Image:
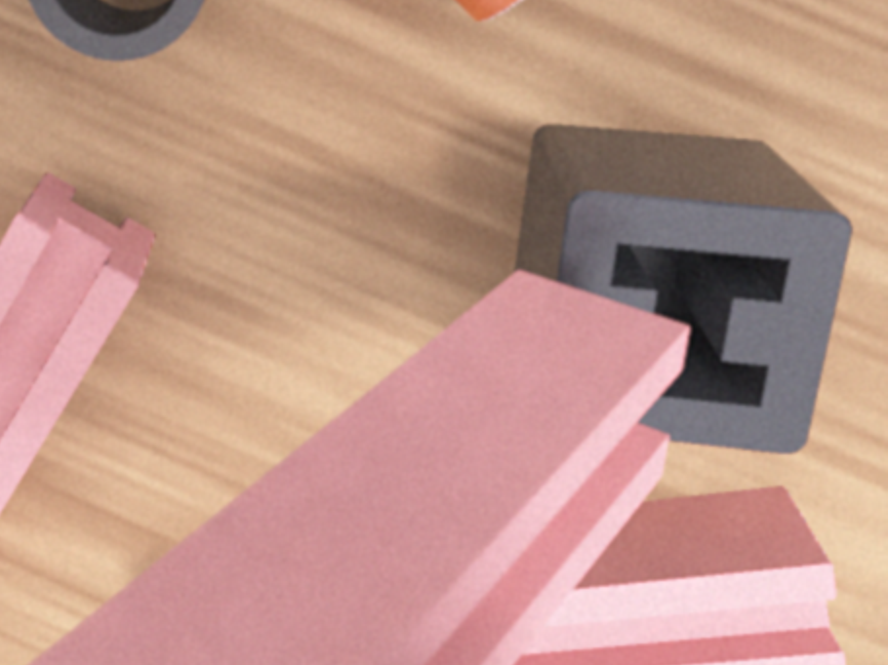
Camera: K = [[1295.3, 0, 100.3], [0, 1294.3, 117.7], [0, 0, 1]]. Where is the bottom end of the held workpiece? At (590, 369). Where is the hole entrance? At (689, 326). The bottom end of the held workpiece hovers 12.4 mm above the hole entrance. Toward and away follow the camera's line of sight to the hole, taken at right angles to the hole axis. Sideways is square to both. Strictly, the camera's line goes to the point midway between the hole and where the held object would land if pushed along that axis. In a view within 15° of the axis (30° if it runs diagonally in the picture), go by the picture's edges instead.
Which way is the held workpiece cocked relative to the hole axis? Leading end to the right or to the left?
right
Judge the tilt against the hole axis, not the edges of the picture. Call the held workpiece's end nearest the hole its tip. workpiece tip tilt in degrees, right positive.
30
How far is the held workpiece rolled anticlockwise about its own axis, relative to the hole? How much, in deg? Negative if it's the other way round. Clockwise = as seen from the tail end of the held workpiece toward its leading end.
0
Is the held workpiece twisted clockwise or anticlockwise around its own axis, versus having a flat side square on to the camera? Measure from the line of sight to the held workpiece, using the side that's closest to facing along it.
anticlockwise
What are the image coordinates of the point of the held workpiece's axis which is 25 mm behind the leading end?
(499, 462)
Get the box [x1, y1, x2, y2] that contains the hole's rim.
[595, 243, 787, 407]
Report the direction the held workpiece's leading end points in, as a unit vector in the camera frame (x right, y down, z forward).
[0.67, -0.28, 0.69]
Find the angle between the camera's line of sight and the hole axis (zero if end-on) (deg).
28
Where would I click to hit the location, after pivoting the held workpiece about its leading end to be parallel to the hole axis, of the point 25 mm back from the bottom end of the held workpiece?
(634, 477)
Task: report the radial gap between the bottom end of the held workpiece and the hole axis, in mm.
14.6
